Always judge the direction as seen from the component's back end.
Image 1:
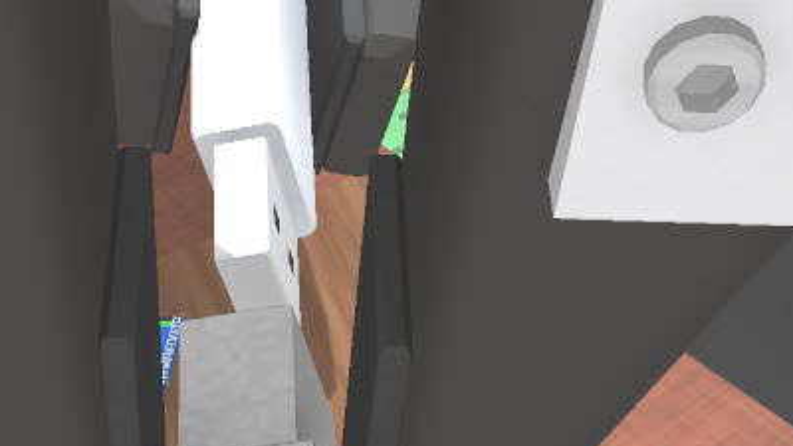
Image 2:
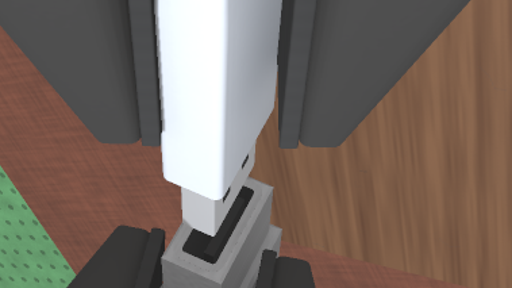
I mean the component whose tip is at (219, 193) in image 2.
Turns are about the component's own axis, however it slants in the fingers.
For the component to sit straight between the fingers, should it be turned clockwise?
no
